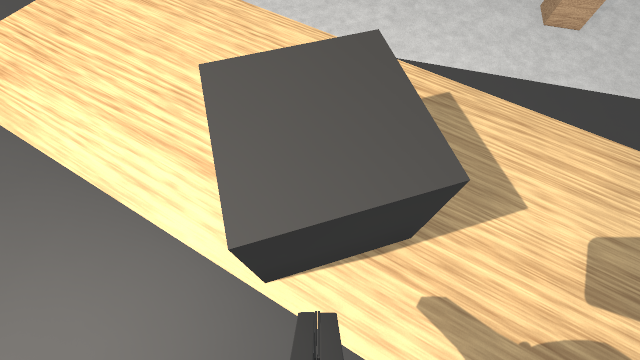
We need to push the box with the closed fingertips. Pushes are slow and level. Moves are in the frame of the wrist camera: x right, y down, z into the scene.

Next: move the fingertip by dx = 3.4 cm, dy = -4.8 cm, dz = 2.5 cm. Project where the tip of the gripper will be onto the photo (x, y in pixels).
(393, 185)

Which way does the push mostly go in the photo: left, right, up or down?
up

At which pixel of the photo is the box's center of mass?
(318, 162)

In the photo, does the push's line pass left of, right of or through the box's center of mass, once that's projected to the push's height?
Right of it

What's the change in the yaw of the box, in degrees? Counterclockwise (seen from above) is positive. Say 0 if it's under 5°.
13
